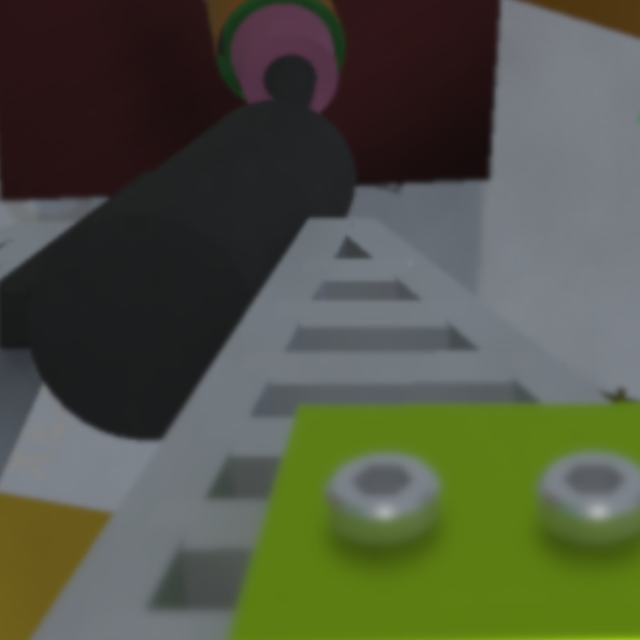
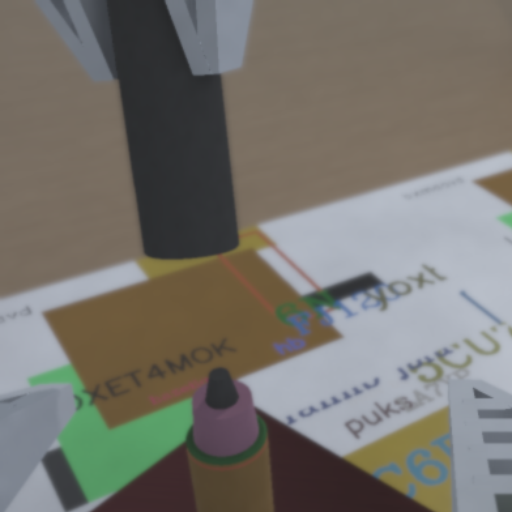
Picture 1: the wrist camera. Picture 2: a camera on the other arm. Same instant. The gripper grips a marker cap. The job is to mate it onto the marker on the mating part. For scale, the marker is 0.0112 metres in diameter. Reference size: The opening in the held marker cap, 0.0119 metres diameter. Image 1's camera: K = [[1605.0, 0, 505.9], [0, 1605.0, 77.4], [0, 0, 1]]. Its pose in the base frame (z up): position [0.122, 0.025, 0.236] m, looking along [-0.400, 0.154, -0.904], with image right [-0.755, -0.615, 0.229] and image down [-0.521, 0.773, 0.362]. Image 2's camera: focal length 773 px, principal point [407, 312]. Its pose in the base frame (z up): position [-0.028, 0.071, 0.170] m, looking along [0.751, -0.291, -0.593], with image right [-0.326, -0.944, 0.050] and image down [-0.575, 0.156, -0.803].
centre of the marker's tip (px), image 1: [295, 98]
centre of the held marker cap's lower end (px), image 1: [276, 178]
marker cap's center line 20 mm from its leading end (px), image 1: [230, 230]
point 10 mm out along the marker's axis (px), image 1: [307, 137]
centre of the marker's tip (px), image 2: [219, 373]
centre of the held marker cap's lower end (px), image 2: [192, 250]
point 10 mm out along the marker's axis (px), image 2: [213, 325]
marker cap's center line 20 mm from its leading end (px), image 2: [175, 114]
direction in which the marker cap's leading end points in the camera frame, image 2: [0.05, 0.96, 0.28]
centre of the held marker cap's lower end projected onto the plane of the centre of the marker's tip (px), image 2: [207, 359]
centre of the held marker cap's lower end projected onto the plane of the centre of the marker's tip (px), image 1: [255, 88]
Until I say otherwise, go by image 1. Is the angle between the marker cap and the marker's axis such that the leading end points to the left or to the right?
right
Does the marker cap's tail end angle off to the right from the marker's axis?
no
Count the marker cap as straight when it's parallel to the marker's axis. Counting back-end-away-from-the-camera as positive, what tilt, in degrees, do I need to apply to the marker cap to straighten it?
17 degrees
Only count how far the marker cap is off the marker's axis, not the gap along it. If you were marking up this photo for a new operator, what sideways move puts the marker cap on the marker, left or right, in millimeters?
Right, 4 mm
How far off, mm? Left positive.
4 mm
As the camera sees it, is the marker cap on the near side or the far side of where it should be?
the near side
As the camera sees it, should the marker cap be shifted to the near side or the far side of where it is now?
the far side
